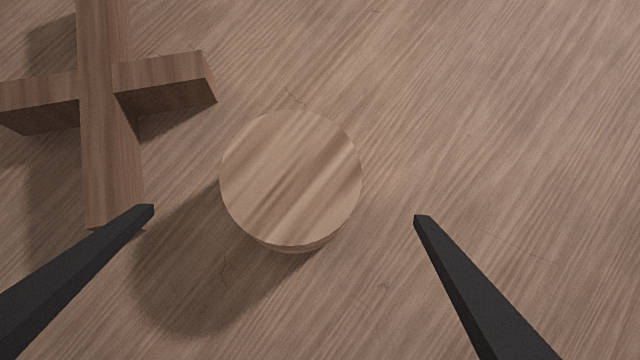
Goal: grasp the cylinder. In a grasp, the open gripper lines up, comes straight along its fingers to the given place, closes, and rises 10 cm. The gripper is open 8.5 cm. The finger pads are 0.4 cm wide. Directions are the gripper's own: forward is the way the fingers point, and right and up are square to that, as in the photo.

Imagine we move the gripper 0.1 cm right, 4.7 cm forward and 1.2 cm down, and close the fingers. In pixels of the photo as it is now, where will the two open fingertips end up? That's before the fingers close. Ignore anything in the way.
[201, 191] and [388, 198]

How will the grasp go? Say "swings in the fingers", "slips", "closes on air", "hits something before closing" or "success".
success

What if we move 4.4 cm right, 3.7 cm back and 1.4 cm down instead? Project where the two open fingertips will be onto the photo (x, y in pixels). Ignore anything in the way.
[275, 326] and [614, 339]
